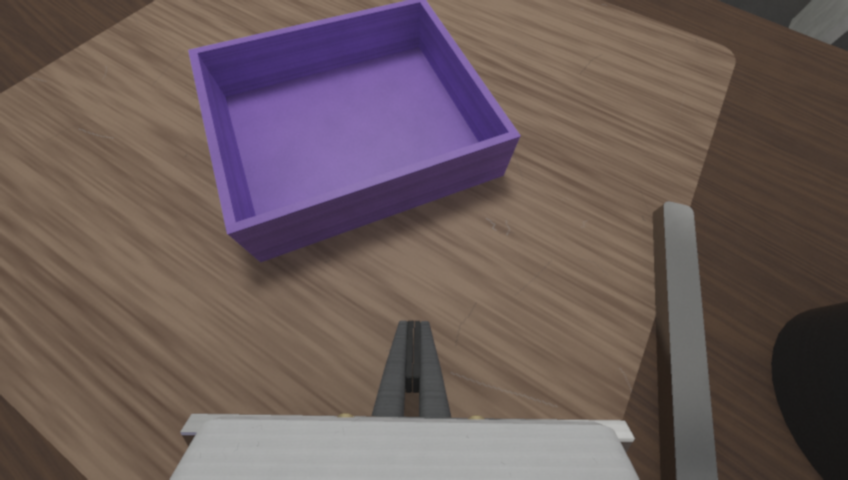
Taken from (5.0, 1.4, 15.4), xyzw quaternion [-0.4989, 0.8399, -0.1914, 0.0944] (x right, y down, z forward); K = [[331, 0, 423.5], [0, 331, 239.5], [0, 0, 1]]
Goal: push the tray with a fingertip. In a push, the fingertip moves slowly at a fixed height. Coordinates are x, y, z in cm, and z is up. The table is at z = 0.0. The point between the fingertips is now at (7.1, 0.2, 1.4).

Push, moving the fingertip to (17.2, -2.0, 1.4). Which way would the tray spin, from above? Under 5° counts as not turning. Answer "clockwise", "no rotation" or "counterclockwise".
no rotation
